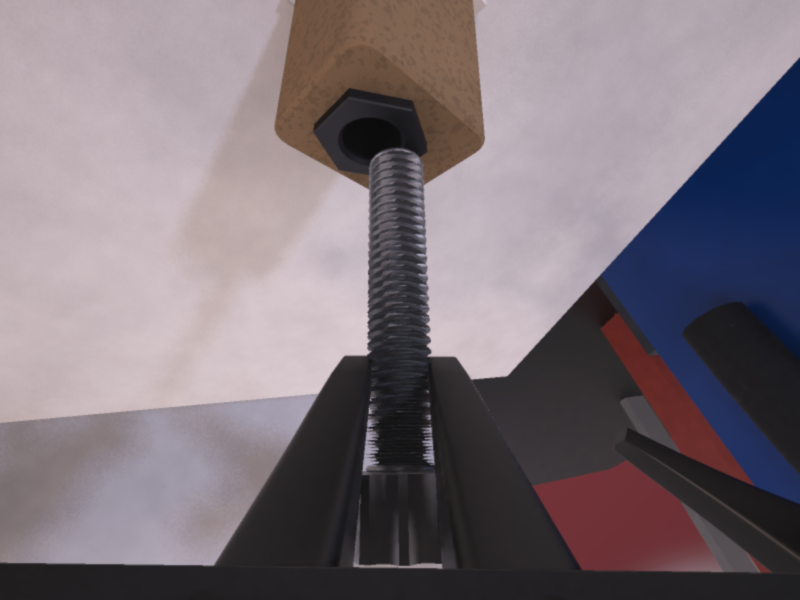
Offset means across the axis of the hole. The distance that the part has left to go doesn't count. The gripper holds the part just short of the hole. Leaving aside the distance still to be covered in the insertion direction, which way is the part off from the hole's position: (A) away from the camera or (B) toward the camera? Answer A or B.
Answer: A

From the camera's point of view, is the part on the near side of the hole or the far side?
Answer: The far side.

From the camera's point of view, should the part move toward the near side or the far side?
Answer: Toward the near side.

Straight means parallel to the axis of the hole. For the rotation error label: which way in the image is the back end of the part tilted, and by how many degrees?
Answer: Right, 2°

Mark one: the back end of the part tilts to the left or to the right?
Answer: right

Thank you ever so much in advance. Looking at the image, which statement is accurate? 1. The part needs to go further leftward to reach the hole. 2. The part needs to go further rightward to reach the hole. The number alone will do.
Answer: 1

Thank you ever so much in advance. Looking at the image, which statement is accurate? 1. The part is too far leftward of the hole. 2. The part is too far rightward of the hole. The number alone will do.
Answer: 2
